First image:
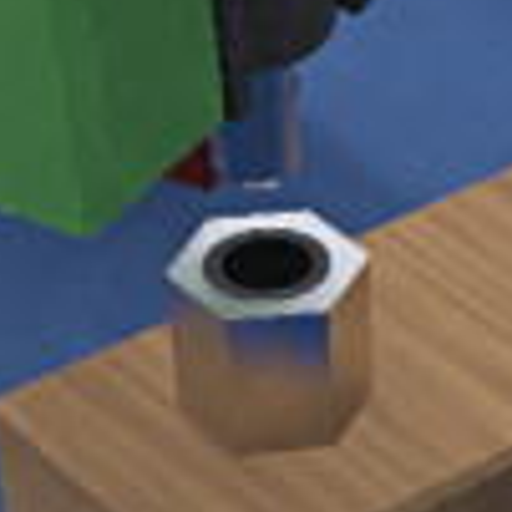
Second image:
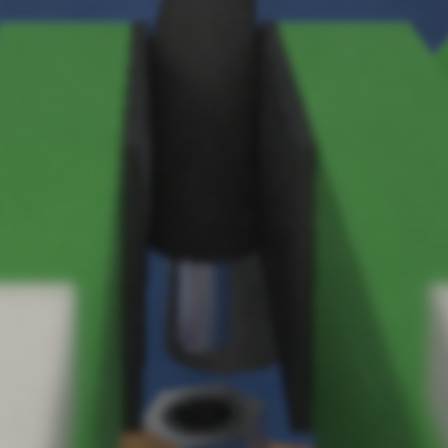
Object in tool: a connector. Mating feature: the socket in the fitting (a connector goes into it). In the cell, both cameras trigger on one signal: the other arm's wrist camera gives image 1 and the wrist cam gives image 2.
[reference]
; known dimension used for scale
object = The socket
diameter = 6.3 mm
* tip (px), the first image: (258, 169)
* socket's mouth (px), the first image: (267, 264)
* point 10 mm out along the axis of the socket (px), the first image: (258, 132)
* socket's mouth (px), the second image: (203, 414)
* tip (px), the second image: (203, 344)
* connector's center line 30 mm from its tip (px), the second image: (204, 60)
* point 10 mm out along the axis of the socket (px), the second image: (196, 323)
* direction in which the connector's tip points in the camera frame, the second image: [0.00, 0.99, 0.16]
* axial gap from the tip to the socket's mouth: 8 mm
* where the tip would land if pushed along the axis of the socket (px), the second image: (208, 412)
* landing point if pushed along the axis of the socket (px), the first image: (265, 269)
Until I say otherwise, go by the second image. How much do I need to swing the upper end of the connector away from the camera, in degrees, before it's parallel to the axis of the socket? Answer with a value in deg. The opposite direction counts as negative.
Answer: -1
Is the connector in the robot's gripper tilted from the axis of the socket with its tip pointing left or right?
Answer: left
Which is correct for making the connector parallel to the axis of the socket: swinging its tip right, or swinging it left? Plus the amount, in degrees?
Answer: right, 4 degrees
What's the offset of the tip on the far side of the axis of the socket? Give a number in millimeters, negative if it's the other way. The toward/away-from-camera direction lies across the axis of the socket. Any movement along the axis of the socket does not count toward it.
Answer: 0
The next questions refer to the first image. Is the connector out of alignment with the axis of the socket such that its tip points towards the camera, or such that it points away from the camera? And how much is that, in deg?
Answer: away, 4 degrees
